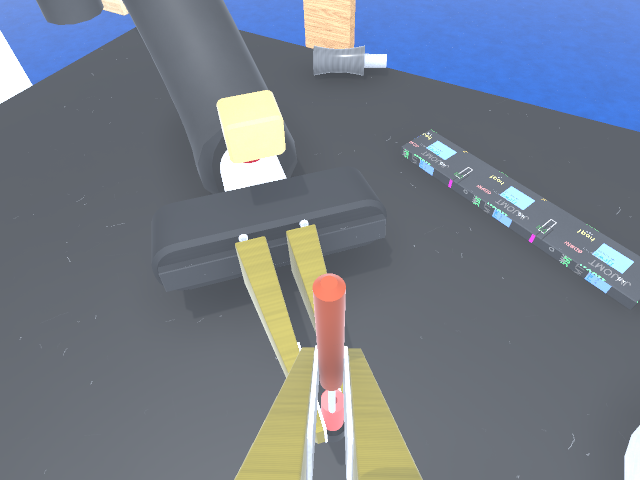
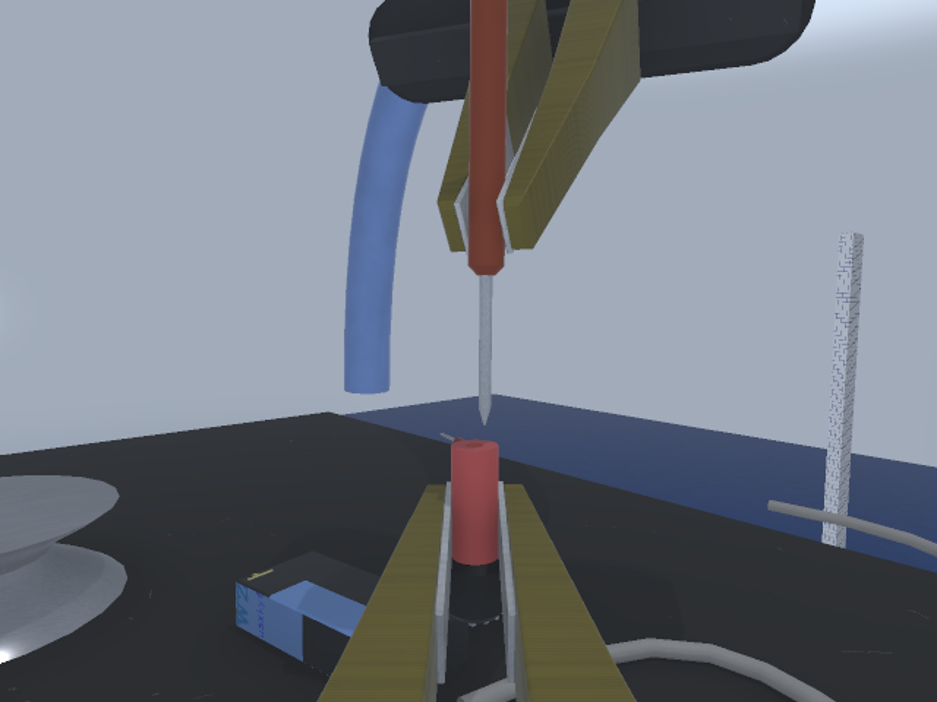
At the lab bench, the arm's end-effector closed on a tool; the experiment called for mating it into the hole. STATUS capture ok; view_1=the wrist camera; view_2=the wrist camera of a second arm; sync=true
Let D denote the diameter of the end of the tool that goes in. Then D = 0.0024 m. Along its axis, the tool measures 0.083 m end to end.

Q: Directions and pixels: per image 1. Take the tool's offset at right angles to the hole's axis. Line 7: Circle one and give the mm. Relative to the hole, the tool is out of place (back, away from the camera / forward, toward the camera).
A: Forward, toward the camera, 5.4 mm
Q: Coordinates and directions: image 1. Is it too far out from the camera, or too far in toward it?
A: Too far in toward the camera, 5.4 mm.
